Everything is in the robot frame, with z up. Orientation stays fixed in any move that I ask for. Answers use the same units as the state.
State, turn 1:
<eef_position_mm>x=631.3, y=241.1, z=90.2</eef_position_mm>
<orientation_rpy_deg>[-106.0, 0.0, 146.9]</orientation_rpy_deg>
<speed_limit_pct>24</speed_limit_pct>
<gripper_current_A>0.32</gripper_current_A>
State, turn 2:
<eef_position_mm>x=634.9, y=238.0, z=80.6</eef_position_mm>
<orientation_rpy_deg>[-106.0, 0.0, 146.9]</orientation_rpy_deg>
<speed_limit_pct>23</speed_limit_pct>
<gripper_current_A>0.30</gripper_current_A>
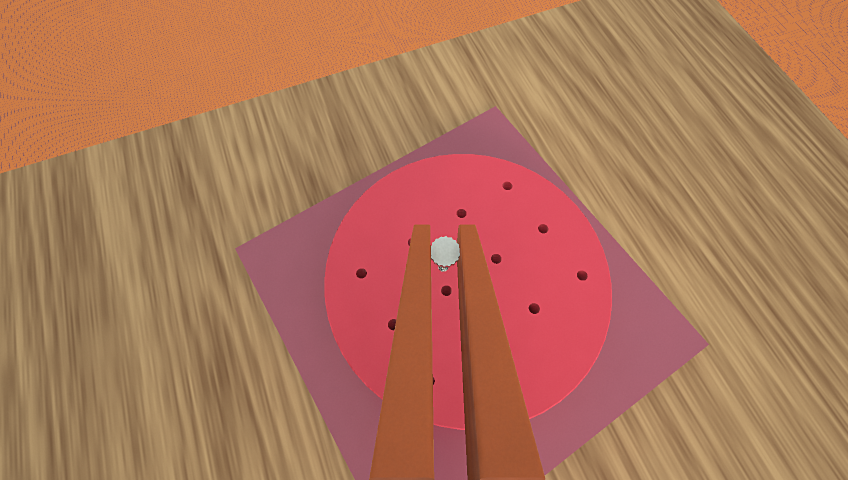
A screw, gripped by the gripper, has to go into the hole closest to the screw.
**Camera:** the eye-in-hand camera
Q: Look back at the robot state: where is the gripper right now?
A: x=634.9, y=238.0, z=80.6
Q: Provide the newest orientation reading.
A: [-106.0, 0.0, 146.9]
